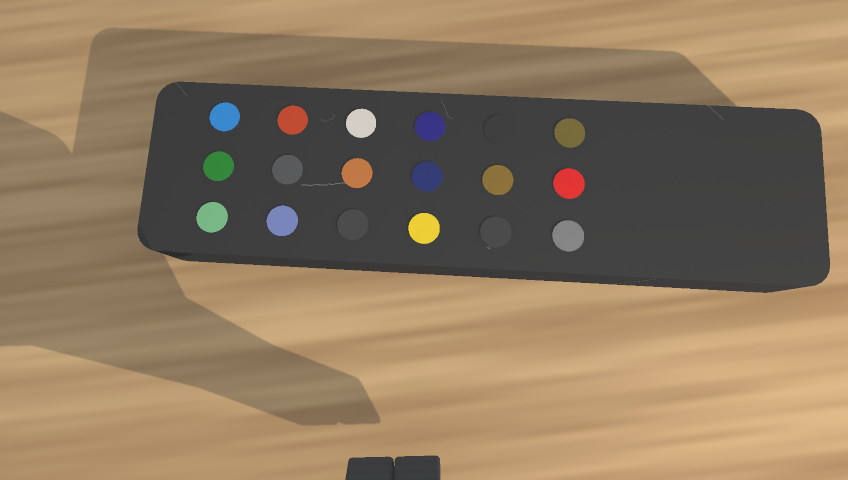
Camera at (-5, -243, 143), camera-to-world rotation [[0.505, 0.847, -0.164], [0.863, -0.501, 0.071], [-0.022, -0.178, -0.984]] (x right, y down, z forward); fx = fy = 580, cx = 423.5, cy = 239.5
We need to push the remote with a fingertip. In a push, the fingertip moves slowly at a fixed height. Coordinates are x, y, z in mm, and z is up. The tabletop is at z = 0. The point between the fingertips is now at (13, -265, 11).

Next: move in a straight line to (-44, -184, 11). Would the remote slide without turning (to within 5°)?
No.

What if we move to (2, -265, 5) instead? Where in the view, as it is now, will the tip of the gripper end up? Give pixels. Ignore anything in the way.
(368, 418)
